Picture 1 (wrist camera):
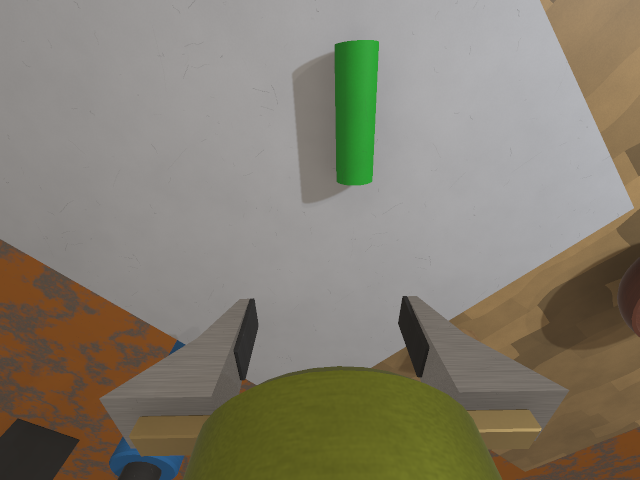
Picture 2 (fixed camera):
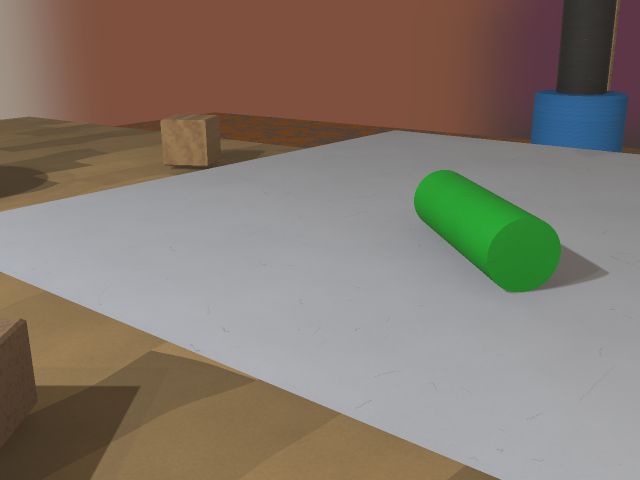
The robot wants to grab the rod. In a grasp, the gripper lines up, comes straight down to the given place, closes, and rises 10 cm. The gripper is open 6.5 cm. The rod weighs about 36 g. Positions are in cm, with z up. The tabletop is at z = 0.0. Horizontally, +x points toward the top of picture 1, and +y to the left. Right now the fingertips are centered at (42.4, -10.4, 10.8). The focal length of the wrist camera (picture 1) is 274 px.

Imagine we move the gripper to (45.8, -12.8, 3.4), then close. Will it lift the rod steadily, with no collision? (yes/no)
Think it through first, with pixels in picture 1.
Open fingertips: (310, 188) and (412, 187)
Their height above the table: 3.4 cm
Way in: clear.
Between the pads: nothing. They close 0.9 cm short of it.
Answer: no

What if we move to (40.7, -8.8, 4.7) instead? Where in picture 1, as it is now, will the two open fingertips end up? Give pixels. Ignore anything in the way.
(254, 267) and (349, 266)

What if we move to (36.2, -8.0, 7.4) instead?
(241, 347) and (338, 345)

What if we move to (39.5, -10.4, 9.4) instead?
(267, 333) and (385, 331)

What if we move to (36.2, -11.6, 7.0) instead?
(294, 340) and (389, 339)
